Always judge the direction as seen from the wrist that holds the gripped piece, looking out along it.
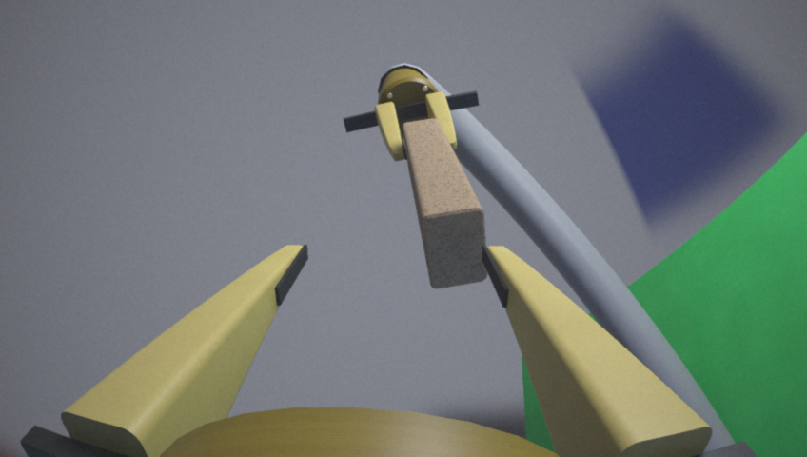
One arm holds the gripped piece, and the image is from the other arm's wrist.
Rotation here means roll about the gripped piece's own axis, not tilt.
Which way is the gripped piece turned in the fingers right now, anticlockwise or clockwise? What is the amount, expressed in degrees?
Anticlockwise, 3 deg
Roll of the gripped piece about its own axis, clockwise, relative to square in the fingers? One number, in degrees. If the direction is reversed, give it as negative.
-3
